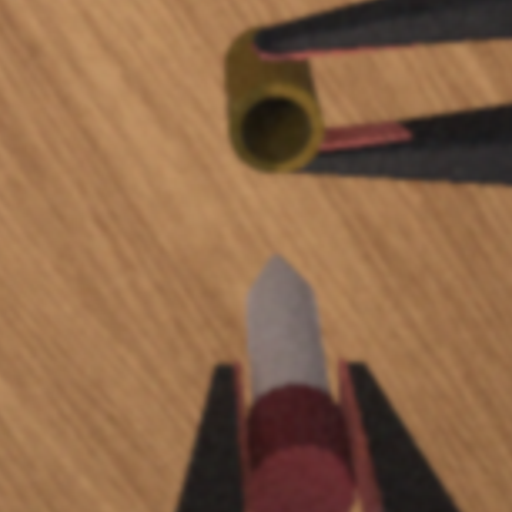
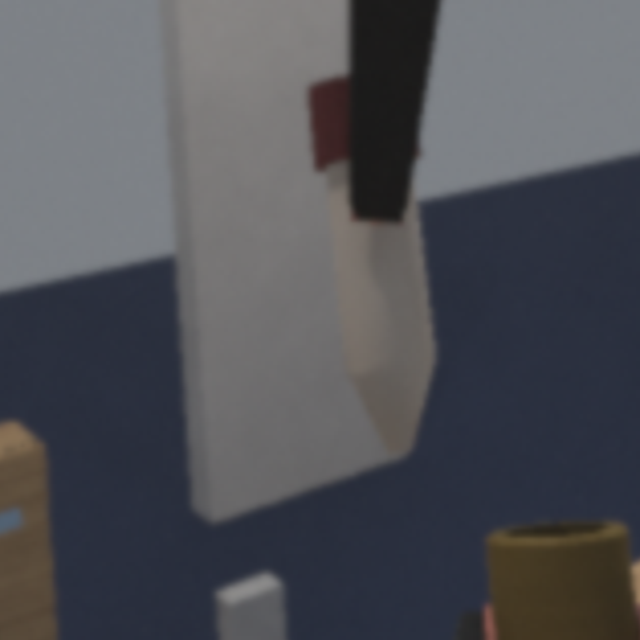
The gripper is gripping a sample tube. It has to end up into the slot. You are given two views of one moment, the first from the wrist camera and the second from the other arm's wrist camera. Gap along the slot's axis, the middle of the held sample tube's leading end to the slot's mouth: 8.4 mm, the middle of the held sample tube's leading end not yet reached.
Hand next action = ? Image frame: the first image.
Swing the sample tube's rear end 3.2° to the near side, pivoting on its tip. Move the sample tube 2.6 mm right and 15.2 mm to the near side. Then slide it straight in.
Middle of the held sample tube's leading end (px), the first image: (276, 261)
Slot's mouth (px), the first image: (276, 129)
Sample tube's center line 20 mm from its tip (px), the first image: (287, 366)
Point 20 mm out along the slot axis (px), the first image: (287, 203)
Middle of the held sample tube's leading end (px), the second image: (399, 452)
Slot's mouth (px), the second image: (556, 530)
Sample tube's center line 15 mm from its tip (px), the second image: (383, 300)
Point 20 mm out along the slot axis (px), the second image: (537, 322)
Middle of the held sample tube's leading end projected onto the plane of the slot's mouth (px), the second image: (405, 542)
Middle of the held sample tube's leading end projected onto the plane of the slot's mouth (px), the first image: (272, 228)

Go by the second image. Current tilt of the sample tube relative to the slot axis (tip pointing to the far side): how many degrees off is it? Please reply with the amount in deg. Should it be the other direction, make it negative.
0.1
